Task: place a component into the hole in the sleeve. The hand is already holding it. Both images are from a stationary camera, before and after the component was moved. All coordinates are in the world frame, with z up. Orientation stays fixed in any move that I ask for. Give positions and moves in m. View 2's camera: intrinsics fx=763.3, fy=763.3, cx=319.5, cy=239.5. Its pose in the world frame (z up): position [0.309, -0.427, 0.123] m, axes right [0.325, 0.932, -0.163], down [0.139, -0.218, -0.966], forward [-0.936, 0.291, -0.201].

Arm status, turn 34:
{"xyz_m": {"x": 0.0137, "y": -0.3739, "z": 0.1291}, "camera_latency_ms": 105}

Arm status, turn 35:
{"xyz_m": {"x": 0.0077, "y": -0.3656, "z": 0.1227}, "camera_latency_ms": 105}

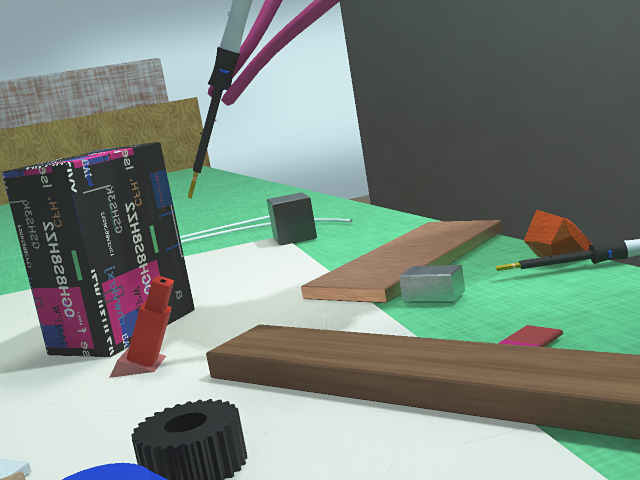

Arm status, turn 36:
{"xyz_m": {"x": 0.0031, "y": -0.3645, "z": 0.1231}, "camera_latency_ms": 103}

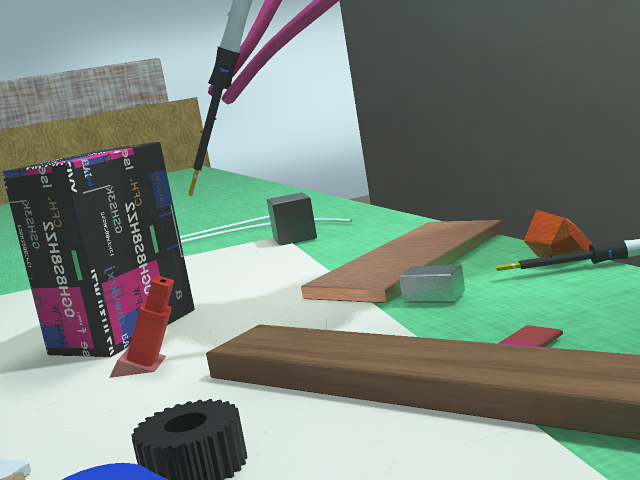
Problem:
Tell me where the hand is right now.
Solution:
{"x": 0.0031, "y": -0.3645, "z": 0.1231}
